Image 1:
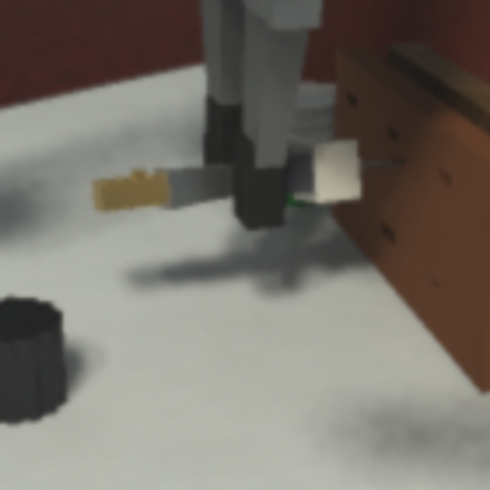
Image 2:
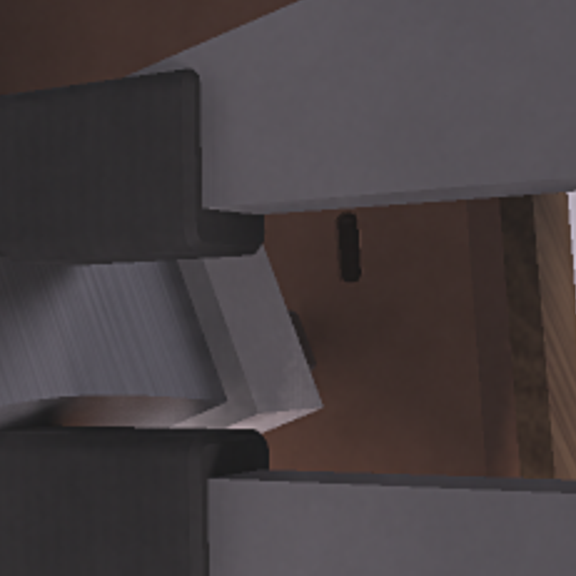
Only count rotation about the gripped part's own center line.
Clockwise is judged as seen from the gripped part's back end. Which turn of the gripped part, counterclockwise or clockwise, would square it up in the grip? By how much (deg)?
clockwise, 21 deg

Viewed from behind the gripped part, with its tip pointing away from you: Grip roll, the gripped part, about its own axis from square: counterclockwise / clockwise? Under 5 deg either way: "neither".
counterclockwise

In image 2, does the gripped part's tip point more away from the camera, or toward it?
away
